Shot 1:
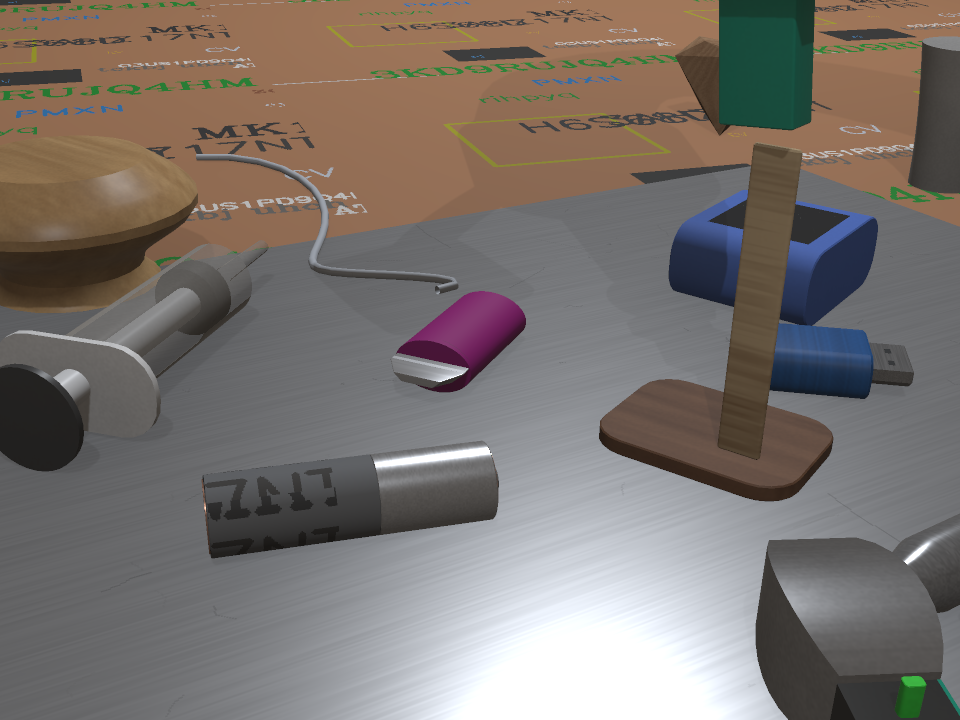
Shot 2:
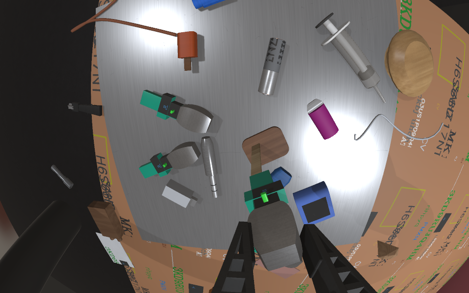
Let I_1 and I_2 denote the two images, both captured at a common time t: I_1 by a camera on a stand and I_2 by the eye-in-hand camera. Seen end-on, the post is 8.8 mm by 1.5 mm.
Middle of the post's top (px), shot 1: [778, 146]
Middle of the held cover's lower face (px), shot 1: [764, 123]
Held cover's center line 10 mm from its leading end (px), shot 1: [765, 64]
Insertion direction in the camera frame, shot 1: [-0.02, 0.90, 0.44]
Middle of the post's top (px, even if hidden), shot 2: [256, 176]
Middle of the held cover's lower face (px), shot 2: [260, 177]
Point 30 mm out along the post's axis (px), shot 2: [256, 201]
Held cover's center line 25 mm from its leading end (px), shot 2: [265, 196]
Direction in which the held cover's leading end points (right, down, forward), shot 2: [0.00, -0.31, 0.95]
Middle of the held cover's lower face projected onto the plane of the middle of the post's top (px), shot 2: [260, 174]
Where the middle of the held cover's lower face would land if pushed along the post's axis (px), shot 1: [762, 143]
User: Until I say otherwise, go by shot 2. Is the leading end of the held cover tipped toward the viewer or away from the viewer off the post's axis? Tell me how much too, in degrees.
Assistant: Away, 3°
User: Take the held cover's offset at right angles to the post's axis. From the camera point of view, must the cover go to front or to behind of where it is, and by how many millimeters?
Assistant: To behind, 1.0 mm
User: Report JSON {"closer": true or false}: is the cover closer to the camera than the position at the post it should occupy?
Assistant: {"closer": true}
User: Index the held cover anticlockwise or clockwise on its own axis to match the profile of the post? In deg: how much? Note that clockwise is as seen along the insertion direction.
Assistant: Anticlockwise, 7°
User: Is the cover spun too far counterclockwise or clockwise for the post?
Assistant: Clockwise
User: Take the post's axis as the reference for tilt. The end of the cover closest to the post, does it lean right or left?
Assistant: It leans left.
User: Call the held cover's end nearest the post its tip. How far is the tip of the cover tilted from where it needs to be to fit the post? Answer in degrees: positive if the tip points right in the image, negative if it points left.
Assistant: -6°
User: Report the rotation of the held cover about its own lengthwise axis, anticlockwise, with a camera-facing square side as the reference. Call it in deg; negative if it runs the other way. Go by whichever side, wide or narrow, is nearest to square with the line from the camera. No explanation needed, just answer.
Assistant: 5
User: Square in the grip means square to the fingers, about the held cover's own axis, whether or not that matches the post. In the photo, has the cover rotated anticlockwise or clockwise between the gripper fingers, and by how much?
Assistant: It has rotated 27° anticlockwise between the fingers.
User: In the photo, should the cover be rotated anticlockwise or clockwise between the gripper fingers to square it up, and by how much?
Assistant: It should be rotated 27° clockwise between the fingers.
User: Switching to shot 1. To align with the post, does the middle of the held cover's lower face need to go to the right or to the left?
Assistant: Right
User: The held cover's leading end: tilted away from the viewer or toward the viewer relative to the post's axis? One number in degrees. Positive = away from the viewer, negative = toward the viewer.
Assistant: -2
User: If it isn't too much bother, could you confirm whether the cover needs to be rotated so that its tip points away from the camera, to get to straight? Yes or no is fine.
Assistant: Yes
